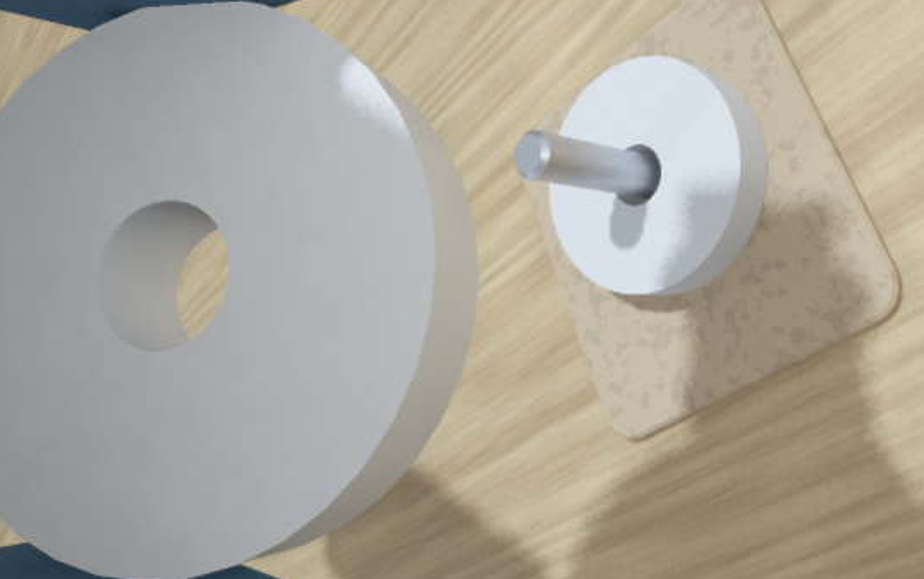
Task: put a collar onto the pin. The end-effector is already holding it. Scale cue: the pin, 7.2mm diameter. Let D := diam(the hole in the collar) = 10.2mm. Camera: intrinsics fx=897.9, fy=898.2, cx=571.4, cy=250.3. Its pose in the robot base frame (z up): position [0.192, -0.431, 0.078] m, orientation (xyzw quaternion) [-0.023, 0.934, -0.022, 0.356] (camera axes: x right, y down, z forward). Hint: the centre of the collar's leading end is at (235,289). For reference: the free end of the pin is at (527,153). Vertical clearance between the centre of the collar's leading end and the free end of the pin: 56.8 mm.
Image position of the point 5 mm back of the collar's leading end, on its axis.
(192,281)
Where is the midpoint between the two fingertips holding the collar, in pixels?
(216,282)
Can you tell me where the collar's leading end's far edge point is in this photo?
(34,236)
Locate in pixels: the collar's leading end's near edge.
(469,351)
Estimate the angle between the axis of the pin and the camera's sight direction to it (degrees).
45 degrees
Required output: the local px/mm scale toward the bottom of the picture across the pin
7.0
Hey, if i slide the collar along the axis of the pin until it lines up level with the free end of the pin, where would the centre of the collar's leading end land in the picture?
(671,300)
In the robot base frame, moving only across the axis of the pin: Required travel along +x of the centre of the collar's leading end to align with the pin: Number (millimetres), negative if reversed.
27
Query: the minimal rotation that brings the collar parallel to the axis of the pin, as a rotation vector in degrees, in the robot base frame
[-7, 27, 0]
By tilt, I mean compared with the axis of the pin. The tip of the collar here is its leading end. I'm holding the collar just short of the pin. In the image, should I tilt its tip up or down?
Up
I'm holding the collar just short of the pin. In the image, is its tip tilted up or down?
Down
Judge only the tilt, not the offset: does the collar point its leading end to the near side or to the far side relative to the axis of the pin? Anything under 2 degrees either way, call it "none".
Far side
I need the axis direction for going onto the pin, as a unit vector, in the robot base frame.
[0.00, 0.00, -1.00]
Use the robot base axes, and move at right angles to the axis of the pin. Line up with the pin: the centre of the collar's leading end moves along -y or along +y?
-y
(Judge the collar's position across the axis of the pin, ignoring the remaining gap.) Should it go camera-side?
No.
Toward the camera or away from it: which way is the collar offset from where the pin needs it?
Toward
